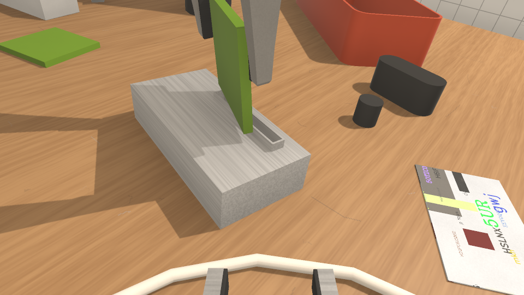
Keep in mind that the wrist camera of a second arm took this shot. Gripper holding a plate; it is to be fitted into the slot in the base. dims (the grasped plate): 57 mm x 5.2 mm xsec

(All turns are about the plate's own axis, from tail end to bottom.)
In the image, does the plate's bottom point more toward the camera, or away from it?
away

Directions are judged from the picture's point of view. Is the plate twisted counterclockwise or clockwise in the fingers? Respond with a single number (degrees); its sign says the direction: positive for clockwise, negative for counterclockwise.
+10.1
